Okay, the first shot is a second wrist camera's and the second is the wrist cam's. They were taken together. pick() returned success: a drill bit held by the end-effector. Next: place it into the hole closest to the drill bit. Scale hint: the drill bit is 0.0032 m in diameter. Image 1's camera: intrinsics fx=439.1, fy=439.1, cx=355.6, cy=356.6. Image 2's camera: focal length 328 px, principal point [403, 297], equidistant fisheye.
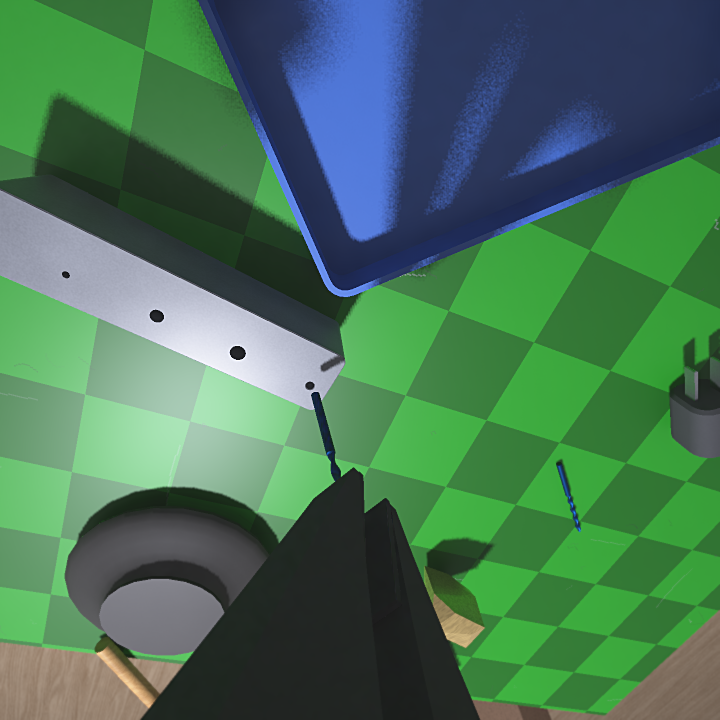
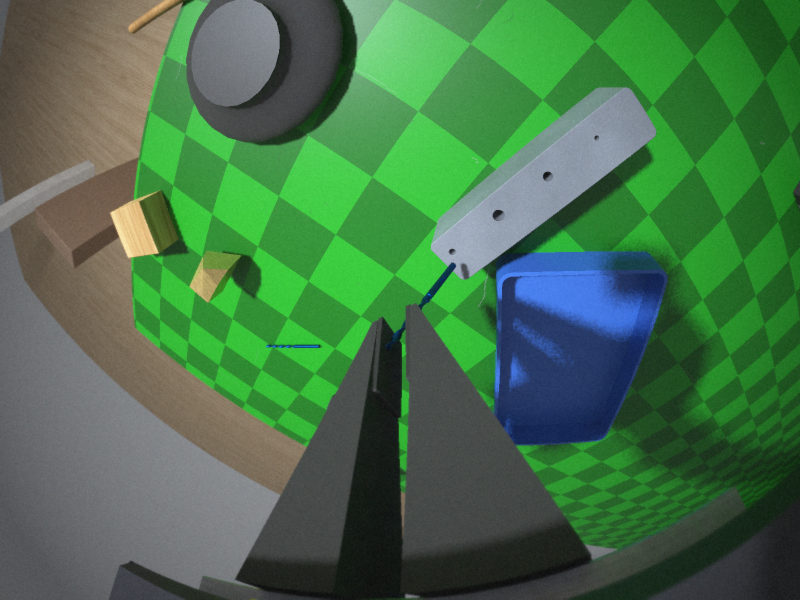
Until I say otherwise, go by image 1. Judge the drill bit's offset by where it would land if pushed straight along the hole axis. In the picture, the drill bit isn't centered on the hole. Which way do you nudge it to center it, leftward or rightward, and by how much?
Leftward, 1.8 mm
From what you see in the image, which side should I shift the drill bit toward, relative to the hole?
The left
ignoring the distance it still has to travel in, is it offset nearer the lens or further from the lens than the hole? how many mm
nearer the lens, 1.7 mm
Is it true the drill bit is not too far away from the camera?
Yes
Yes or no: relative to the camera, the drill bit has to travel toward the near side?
No
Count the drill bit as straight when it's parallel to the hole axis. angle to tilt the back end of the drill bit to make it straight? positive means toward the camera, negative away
+17.5°
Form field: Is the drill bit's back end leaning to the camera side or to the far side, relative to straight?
The back end leans 17.5° to the far side.
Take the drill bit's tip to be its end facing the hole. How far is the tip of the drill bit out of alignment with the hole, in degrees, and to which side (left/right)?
10.3 degrees, left
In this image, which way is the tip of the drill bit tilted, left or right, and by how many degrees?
Left, 10.3 degrees
